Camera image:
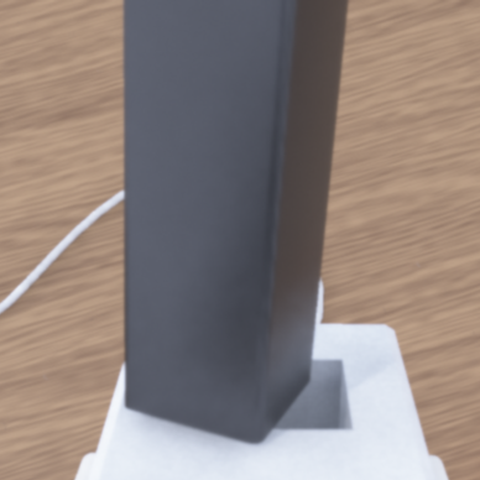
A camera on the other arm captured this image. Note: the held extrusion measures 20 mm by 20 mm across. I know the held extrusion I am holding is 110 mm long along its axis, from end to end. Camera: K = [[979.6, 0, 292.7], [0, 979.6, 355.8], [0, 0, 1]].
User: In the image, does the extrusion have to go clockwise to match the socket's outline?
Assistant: No.

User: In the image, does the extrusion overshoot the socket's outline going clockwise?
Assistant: Yes.

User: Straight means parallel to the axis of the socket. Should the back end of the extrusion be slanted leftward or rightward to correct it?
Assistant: It should be slanted leftward.

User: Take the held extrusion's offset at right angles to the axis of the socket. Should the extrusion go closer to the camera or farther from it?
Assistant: Farther

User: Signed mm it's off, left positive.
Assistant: 7.3 mm

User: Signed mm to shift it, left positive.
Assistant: -7.3 mm

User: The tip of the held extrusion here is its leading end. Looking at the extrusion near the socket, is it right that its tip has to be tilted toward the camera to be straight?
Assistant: Yes
